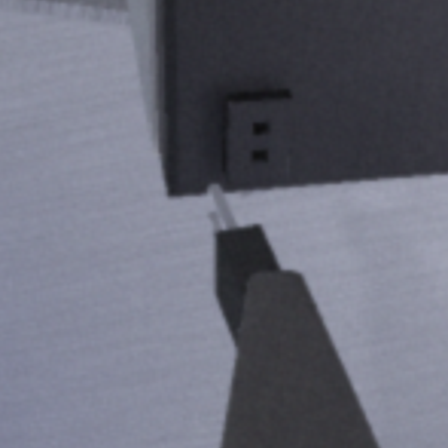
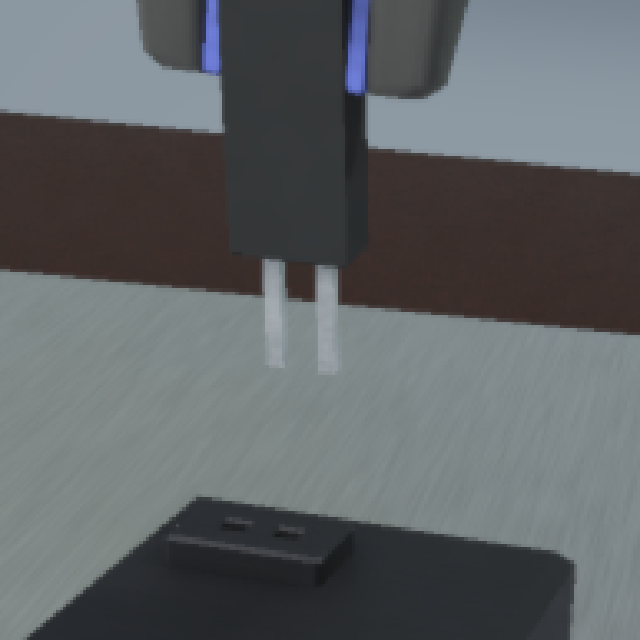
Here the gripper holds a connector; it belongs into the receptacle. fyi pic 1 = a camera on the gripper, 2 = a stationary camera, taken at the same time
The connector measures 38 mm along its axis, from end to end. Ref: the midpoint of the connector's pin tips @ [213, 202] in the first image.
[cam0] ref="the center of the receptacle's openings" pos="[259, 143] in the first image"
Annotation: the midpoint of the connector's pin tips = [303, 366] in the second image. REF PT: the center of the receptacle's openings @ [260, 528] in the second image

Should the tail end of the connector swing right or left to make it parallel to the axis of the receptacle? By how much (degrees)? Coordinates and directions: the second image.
3.3° right
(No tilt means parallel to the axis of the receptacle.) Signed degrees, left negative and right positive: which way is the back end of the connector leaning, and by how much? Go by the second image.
-3.3°
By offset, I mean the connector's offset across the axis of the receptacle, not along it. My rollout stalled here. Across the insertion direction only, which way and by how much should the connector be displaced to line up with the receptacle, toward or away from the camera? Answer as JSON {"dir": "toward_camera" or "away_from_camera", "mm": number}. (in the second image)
{"dir": "toward_camera", "mm": 8.2}
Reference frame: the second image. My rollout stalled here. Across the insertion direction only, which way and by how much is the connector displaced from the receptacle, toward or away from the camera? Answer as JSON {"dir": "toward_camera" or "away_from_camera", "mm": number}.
{"dir": "away_from_camera", "mm": 8.2}
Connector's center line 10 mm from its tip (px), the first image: [233, 250]
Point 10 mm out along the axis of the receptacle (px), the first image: [271, 185]
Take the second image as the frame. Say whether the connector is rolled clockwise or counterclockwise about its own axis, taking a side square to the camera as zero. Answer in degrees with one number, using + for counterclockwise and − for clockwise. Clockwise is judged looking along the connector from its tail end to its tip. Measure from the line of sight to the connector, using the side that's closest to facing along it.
-20.8
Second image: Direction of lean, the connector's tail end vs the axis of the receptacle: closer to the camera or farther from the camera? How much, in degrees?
6.7° closer
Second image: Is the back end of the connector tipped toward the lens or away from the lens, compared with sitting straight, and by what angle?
Toward the lens, 6.7°
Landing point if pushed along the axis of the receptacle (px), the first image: [200, 145]
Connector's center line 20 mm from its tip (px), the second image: [296, 161]
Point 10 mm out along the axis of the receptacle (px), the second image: [262, 425]
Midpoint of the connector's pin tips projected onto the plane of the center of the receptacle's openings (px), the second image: [300, 498]
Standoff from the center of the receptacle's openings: 13.2 mm
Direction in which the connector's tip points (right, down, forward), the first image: [-0.25, -0.64, 0.73]
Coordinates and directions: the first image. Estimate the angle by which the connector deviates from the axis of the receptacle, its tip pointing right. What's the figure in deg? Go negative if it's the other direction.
-7.1
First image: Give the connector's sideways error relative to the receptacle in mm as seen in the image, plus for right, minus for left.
-8.6 mm
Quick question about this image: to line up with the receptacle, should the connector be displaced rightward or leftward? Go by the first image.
It should be displaced rightward.
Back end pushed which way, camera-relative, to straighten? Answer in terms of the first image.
Toward the camera.
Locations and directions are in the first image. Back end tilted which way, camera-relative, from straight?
Away from the camera.
